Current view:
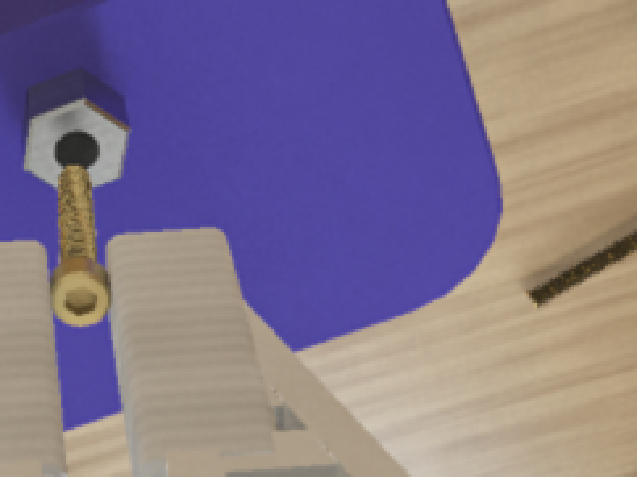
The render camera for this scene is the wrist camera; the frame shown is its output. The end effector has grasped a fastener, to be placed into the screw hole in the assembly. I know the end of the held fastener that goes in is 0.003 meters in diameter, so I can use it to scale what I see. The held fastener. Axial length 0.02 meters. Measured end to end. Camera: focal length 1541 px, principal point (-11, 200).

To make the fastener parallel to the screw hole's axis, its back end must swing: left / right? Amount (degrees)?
2 degrees right

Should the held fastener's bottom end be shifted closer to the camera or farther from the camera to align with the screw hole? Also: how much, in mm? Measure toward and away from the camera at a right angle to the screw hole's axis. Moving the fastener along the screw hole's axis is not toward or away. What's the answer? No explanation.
0.3 mm farther

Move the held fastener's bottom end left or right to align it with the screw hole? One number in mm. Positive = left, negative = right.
-0.6

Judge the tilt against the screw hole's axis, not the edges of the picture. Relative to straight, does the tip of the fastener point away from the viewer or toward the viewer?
away

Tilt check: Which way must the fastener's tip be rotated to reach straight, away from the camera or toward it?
The tip must be rotated 5° toward the camera.
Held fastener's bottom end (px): (74, 180)
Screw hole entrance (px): (76, 151)
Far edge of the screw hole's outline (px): (79, 171)
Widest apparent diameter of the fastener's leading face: 35 px
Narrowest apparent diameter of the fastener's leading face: 31 px
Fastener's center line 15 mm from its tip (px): (78, 265)
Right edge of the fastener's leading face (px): (91, 178)
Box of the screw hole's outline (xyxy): [53, 130, 100, 171]
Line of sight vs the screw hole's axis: 30 degrees
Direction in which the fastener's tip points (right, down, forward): [0.03, -0.45, 0.89]
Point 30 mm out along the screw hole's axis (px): (105, 355)
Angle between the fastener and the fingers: 6 degrees
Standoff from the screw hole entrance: 5.5 mm
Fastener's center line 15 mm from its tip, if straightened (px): (87, 278)
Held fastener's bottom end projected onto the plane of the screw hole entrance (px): (70, 148)
